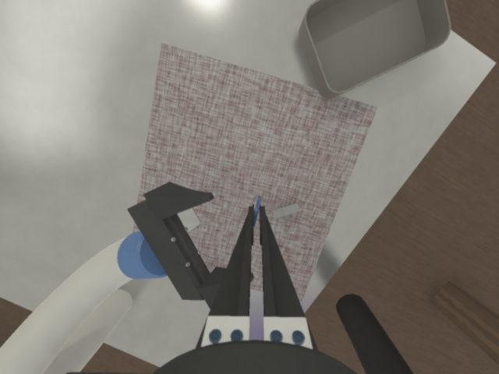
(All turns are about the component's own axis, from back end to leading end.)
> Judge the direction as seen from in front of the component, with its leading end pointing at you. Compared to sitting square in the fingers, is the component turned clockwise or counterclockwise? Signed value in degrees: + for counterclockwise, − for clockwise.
13
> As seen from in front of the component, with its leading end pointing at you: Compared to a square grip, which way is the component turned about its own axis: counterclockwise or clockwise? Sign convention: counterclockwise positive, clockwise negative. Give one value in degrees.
13
